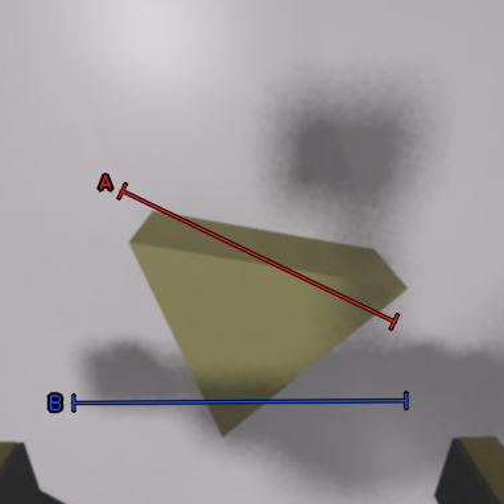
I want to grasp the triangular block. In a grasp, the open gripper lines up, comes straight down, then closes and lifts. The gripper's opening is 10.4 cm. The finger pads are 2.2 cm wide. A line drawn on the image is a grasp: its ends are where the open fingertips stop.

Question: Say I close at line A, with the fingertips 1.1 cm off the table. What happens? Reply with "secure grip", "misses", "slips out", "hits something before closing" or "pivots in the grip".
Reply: secure grip
